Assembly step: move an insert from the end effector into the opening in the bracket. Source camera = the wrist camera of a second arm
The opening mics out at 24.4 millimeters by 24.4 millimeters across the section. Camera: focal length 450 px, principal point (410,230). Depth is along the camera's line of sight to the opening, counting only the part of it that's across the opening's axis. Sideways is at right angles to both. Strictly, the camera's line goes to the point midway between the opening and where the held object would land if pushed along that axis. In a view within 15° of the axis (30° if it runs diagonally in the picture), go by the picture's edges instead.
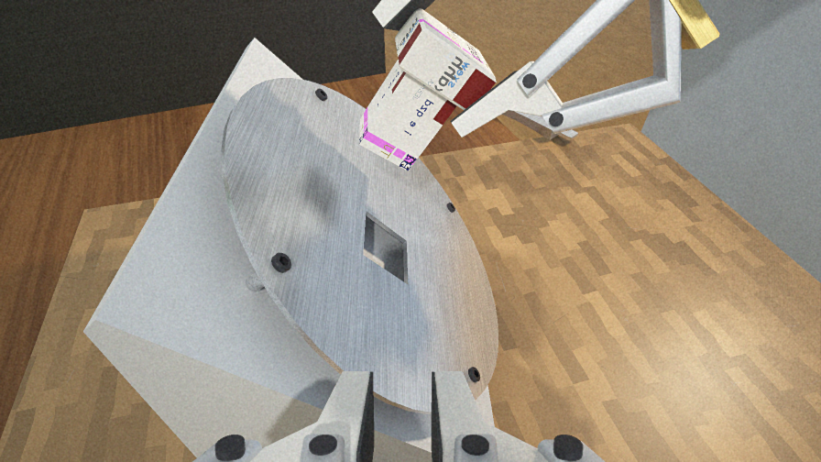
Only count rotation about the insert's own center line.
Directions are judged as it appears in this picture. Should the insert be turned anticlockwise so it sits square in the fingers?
No
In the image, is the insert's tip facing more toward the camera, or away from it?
Away
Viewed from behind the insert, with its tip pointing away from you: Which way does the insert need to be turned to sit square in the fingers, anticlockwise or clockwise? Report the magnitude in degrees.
Clockwise, 29°
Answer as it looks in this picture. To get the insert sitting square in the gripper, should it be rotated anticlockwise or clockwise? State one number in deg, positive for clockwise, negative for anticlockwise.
29
